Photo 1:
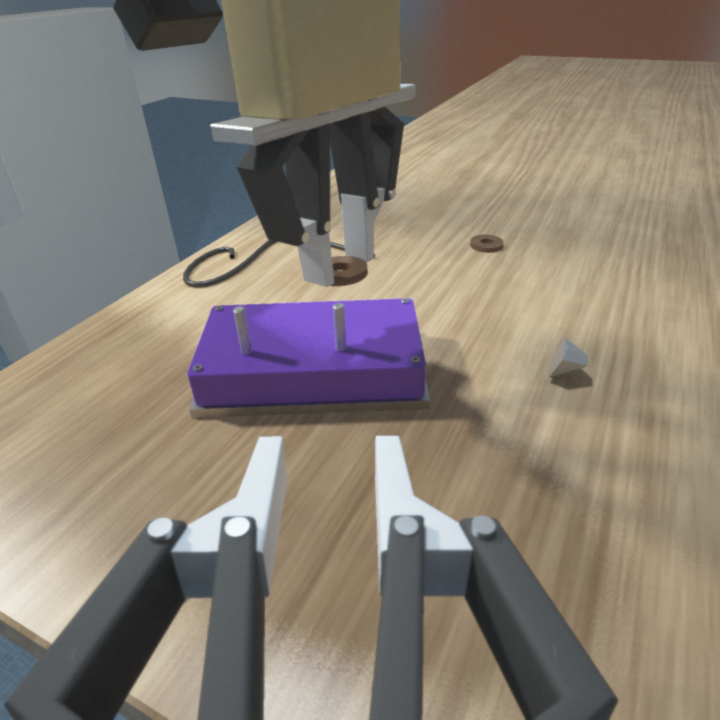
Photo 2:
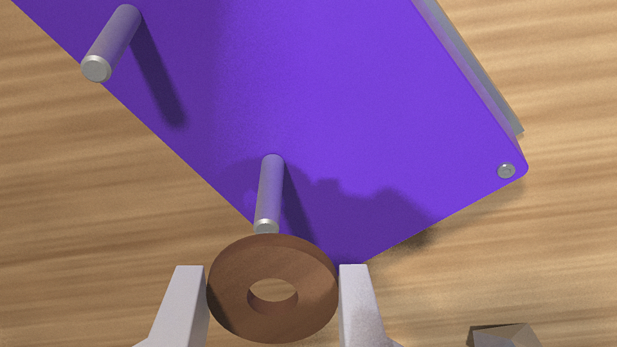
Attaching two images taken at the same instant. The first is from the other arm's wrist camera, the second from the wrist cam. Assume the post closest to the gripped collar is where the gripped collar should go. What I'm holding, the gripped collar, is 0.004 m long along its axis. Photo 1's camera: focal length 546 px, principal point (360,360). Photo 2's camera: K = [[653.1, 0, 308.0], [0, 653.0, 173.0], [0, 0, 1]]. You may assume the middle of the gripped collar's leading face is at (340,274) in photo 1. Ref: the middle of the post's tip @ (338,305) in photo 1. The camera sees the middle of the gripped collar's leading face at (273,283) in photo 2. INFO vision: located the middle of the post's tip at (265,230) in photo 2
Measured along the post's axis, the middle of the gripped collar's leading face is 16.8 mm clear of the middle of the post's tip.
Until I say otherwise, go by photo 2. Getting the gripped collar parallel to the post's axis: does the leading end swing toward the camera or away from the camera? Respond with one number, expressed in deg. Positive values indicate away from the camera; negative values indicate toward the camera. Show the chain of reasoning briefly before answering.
Leading end at (273,283)
10 mm back along its center line: (271,317)
If it were straight, that would be at (270,318)
The difference has a component of 1.8 px toward the camera
At about 3.37 px/mm, that's 1.8 / 3.37 = 0.5 mm
Its rear end leans asin(0.5 / 10) = 3° that way, so its leading end points away from the camera
Answer: -3
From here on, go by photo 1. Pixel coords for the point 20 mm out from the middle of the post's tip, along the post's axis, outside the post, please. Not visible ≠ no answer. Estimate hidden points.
(336,270)
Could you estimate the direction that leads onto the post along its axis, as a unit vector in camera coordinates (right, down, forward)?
[0.03, 0.81, 0.59]
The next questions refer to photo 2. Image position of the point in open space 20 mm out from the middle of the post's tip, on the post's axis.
(259,293)
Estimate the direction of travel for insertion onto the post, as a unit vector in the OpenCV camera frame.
[0.02, -0.59, 0.81]
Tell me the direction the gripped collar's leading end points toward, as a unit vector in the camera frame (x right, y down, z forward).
[0.00, -0.54, 0.84]
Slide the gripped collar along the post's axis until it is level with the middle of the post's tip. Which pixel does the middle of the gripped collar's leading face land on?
(277,231)
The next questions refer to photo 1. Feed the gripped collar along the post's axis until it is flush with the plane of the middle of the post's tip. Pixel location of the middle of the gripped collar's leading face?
(342,303)
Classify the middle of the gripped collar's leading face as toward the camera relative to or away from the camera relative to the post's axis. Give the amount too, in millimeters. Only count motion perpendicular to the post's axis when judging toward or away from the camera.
away, 1.9 mm
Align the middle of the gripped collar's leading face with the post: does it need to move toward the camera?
yes
